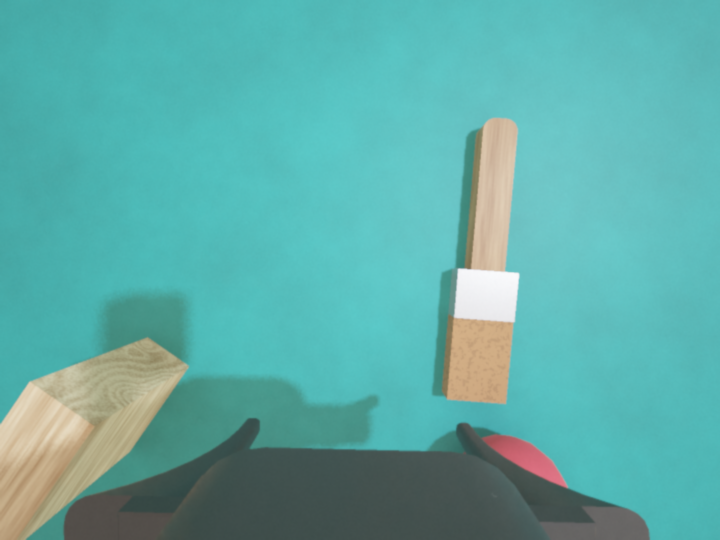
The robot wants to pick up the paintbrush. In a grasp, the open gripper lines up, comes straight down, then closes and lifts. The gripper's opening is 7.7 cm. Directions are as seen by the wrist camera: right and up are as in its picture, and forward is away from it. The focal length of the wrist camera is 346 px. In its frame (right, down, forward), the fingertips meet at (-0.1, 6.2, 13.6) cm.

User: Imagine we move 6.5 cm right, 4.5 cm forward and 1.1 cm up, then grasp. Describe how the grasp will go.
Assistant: The fingers miss it, and close on air.
